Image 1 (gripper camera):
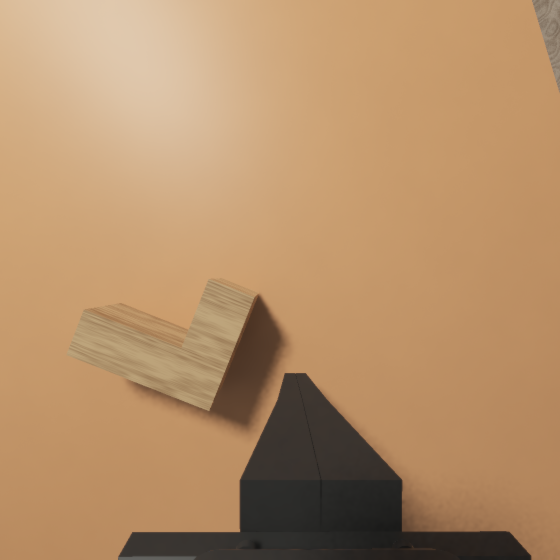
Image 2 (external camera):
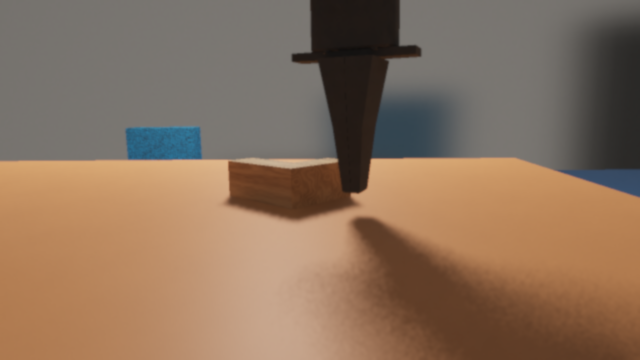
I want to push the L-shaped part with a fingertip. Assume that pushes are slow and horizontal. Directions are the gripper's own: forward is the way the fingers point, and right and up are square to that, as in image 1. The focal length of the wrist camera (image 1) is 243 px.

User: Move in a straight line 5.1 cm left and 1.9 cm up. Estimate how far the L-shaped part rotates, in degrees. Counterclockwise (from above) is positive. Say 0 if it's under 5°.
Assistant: 0

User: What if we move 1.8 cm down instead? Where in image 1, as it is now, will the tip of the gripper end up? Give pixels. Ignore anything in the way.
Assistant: (295, 415)
